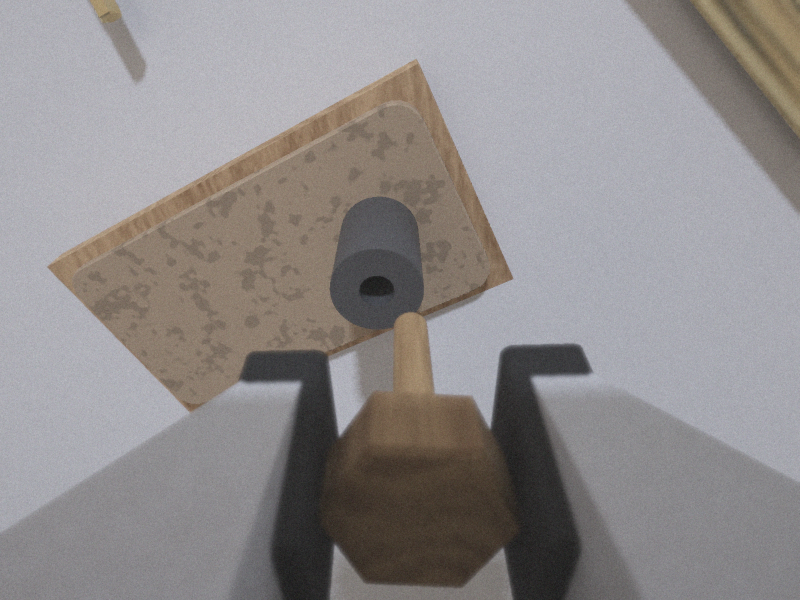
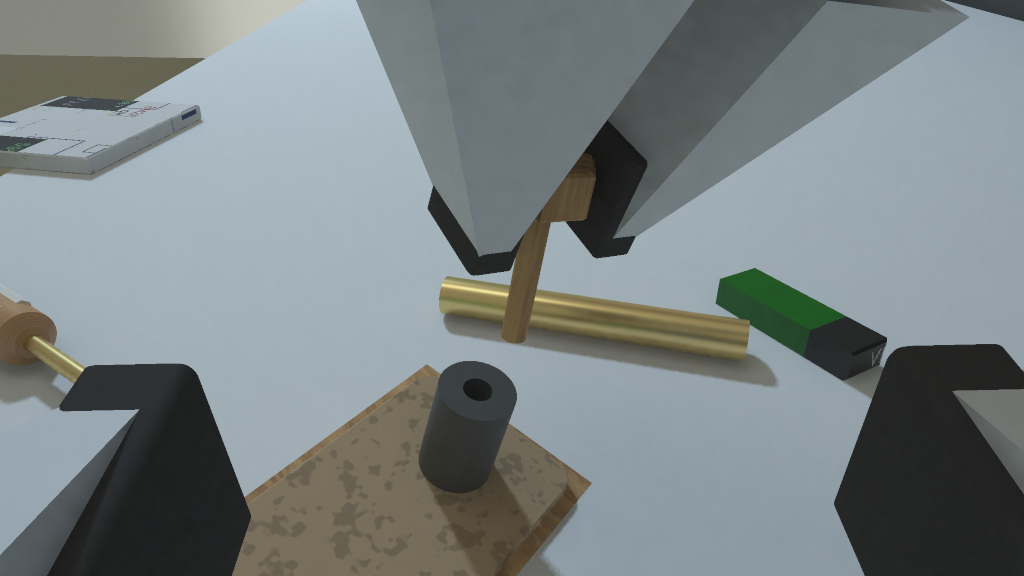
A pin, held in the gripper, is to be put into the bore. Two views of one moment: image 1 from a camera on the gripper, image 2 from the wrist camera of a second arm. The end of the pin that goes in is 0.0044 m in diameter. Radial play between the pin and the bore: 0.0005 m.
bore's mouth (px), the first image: (376, 291)
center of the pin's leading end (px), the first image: (410, 327)
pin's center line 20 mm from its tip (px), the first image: (415, 420)
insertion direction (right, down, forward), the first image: [0.00, -0.53, 0.85]
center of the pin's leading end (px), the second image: (513, 336)
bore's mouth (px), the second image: (477, 389)
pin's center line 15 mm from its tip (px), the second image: (528, 260)
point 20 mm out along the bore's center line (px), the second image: (504, 304)
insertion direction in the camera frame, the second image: [-0.24, 0.77, 0.60]
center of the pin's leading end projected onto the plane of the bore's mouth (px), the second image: (498, 380)
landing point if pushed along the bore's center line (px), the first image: (408, 285)
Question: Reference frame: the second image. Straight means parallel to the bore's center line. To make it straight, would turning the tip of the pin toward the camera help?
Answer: No
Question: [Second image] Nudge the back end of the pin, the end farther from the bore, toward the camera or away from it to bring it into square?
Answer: Toward the camera
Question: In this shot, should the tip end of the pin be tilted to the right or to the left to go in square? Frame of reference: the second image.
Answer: It should be tilted to the left.
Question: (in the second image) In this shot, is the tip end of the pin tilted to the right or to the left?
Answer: It's tilted to the right.
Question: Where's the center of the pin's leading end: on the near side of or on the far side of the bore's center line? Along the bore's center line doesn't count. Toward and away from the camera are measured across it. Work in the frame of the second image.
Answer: far side
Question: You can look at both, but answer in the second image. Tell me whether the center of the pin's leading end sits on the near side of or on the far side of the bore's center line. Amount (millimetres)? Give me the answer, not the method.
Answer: far side, 3.9 mm
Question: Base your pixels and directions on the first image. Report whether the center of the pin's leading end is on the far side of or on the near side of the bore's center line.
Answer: near side
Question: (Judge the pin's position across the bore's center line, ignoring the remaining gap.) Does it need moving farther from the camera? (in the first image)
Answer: Yes.
